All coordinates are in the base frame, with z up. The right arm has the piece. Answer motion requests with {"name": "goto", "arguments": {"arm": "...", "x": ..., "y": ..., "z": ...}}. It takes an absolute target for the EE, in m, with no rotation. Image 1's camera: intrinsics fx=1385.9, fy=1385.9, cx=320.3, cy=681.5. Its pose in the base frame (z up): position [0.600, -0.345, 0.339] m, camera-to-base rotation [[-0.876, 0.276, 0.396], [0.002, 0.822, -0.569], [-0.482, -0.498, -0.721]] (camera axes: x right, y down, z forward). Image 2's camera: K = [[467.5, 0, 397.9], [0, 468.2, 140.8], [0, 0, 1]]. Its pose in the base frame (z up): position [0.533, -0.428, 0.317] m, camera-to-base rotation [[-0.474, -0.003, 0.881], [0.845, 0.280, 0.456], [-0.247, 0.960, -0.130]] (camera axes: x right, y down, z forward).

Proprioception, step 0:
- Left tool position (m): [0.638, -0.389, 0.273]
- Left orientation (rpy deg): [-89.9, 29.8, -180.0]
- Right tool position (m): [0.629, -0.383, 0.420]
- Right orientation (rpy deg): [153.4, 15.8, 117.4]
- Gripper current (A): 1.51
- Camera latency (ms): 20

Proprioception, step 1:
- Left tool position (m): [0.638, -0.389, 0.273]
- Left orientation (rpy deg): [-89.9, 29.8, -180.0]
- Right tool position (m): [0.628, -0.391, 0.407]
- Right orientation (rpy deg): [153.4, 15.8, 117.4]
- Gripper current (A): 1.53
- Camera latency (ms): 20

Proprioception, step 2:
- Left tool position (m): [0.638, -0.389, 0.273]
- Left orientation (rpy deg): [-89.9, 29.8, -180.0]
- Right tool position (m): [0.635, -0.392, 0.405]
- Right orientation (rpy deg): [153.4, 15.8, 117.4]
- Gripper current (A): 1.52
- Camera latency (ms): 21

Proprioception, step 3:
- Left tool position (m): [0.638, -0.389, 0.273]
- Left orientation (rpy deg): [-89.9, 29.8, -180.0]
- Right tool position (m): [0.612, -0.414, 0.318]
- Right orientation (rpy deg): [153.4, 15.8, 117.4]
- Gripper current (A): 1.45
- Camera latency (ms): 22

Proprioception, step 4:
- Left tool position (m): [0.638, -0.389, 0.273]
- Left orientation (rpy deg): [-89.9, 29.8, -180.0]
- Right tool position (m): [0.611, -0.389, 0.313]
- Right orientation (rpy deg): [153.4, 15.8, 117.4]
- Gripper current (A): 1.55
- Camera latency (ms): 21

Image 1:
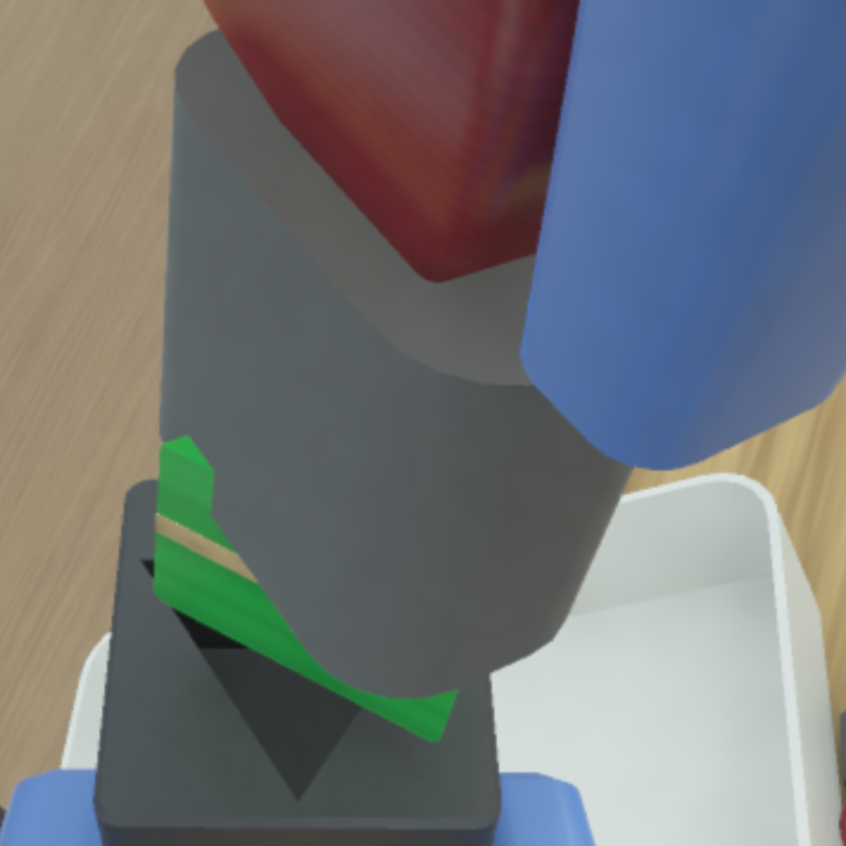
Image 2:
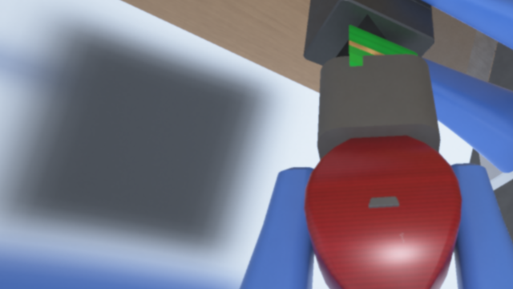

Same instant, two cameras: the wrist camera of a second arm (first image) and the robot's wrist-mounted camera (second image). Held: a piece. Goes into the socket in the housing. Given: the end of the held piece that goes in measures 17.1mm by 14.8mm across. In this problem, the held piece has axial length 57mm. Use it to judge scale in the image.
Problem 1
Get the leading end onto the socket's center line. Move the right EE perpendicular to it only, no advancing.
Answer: {"name": "goto", "arguments": {"arm": "right", "x": 0.613, "y": -0.389, "z": 0.314}}
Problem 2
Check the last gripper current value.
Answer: 1.55 A
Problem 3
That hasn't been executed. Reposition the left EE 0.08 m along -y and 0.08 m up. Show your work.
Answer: Now at [0.638, -0.389, 0.273]
Move by [0.000, -0.080, 0.080]
x: 0.638 + 0.000 = 0.638
y: -0.389 - 0.080 = -0.469
z: 0.273 + 0.080 = 0.353
Answer: {"name": "goto", "arguments": {"arm": "left", "x": 0.638, "y": -0.469, "z": 0.353}}
